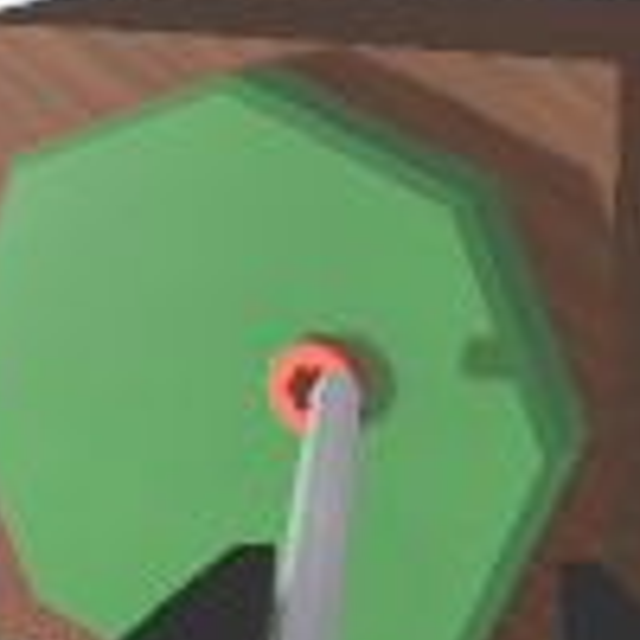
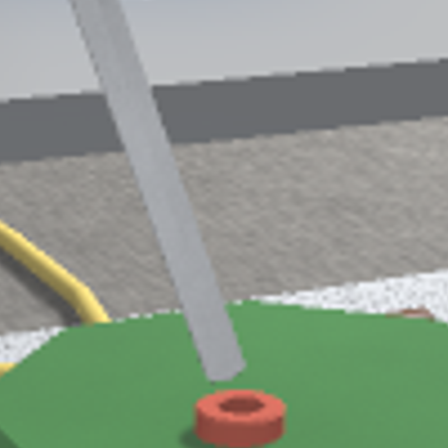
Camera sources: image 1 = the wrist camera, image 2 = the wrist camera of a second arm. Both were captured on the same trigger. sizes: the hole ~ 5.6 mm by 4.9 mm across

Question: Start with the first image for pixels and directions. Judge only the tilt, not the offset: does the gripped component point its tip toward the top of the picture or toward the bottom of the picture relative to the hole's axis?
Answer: up
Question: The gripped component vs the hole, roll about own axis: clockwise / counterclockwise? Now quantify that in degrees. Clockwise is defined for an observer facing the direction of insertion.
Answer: Hard to tell from this view: somewhere between 8° clockwise and 26° counterclockwise. A closer look or another angle would help.
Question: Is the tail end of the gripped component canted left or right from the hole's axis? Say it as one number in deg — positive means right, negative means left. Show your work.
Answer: Tip at (337, 389)
30 mm back along its center line: (317, 529)
If it were straight, that would be at (207, 490)
The difference has a component of 101.4 px right
At about 10.45 px/mm, that's 101.4 / 10.45 = 9.7 mm
Its tail end leans asin(9.7 / 30) = 19° that way, so its tip points left
So: 19
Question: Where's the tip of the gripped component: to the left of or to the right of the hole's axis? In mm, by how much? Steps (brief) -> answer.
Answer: Tip at (337, 389), hole at (311, 391)
Gap along the axis ≈ 6.3 mm
Pushed straight in, it lands at (360, 371)
Its miss has a component of 49.9 px right
Scale that way ≈ 8.92 px/mm
Offset = 49.9 / 8.92 = 5.6 mm
So: right, 5.6 mm
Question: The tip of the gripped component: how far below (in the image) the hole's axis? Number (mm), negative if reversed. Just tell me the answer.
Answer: -2.8
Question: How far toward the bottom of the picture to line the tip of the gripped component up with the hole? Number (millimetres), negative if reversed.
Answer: 2.8
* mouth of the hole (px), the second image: (239, 405)
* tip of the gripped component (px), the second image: (225, 371)
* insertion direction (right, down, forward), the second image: [0.00, 0.91, 0.42]
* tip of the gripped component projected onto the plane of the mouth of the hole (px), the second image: (225, 424)
